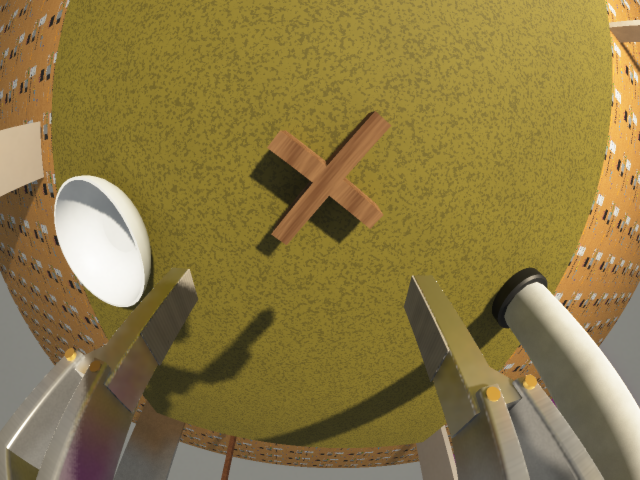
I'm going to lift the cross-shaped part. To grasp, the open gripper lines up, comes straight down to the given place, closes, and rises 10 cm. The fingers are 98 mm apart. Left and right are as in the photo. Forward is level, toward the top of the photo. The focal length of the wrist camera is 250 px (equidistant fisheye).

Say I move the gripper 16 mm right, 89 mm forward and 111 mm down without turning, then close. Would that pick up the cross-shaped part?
No

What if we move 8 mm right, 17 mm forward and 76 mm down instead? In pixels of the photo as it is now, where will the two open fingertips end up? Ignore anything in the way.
(248, 200) and (390, 203)

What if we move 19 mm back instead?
(204, 315) and (399, 322)

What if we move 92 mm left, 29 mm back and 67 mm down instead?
(147, 260) and (250, 266)

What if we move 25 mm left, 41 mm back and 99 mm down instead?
(227, 256) and (337, 260)

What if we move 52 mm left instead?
(119, 277) and (288, 292)

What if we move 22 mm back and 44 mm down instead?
(230, 273) and (382, 277)

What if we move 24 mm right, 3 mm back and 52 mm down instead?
(264, 242) and (417, 245)
